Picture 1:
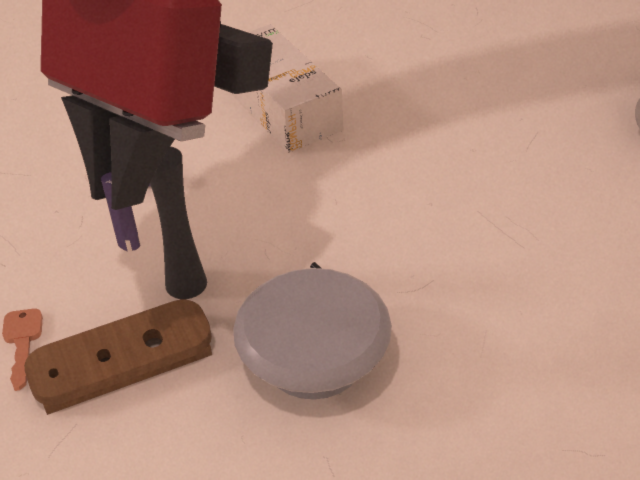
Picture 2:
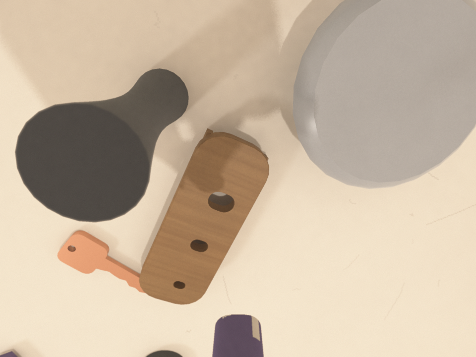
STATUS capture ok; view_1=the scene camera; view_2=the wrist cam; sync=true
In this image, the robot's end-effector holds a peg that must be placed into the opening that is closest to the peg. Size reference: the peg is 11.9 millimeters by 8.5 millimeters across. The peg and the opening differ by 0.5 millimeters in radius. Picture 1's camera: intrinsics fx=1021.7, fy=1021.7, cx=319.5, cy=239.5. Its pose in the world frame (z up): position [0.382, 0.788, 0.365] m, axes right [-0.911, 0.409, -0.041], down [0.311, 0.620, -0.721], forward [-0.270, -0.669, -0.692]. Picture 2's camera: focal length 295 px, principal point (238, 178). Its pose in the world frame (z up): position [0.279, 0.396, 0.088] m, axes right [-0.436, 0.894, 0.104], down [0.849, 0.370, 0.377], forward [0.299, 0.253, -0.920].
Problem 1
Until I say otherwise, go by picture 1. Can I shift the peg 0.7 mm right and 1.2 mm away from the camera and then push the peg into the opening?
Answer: Not yet. Swing the peg's back end 7 deg towards the camera, pivoting on its tip. Turn it 26 deg clockwise, as seen from its back end. Then make that move, and slide it straight in.
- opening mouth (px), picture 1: (152, 338)
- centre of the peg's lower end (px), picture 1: (129, 244)
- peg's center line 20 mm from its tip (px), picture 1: (120, 210)
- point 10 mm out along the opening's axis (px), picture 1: (149, 325)
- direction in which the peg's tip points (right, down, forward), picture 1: [0.08, 0.79, 0.60]
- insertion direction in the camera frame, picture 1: [0.04, 0.72, 0.69]
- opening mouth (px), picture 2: (221, 202)
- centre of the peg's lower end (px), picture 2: (237, 327)
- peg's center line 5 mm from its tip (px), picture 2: (237, 344)
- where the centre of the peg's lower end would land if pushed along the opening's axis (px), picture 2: (222, 204)
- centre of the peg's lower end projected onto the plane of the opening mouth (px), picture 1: (151, 340)
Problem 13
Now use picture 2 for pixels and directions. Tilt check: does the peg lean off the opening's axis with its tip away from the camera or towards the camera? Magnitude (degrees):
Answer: away, 4 deg
